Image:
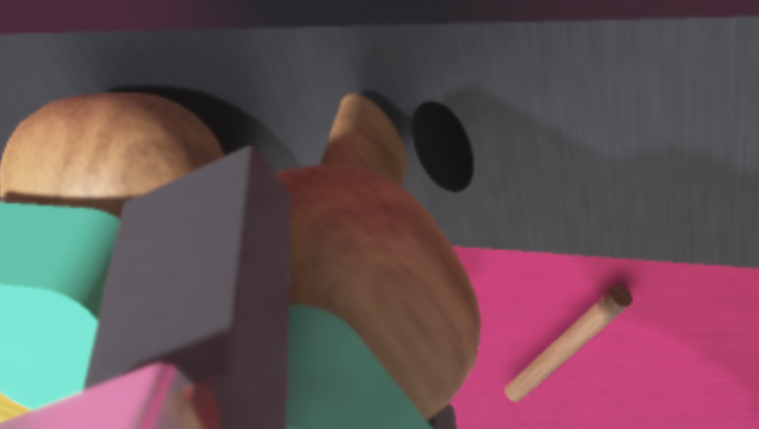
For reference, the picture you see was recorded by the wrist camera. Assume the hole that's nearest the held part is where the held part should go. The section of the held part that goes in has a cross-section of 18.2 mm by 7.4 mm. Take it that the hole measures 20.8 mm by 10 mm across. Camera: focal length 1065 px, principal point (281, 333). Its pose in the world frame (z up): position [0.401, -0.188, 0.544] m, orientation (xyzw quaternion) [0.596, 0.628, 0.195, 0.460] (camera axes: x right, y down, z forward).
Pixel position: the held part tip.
(375, 132)
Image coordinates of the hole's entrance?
(443, 148)
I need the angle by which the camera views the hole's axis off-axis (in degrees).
48
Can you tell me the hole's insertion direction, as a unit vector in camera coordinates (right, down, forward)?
[0.35, -0.79, 0.50]
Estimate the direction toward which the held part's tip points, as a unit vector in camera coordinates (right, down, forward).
[0.26, -0.78, 0.57]
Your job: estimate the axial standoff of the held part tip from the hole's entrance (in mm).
3
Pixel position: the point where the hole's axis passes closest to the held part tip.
(437, 162)
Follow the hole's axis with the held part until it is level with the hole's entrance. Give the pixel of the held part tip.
(381, 119)
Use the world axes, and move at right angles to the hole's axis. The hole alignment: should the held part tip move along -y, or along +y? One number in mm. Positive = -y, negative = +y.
-10
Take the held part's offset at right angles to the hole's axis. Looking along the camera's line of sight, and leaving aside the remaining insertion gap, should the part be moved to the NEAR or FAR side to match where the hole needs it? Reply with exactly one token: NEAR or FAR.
FAR
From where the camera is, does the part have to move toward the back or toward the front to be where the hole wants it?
back
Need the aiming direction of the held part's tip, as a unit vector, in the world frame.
[0.05, -0.09, -0.99]
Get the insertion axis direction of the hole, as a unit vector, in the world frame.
[0.00, 0.00, -1.00]
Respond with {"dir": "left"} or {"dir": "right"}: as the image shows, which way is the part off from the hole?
{"dir": "left"}
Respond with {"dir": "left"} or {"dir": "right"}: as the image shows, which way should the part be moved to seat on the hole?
{"dir": "right"}
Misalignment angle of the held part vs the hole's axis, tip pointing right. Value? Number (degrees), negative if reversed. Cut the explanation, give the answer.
-4
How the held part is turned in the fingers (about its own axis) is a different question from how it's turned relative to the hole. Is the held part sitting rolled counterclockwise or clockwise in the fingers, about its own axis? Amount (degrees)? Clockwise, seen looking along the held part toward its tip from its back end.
3 degrees counterclockwise
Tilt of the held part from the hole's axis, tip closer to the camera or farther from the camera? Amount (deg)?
4 degrees farther
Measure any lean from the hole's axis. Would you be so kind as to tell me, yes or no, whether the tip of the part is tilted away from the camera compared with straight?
Yes
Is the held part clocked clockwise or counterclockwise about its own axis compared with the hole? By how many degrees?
16 degrees counterclockwise
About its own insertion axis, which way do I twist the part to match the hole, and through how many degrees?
Clockwise, through 16 degrees.
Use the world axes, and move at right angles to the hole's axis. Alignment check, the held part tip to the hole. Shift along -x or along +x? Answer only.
+x
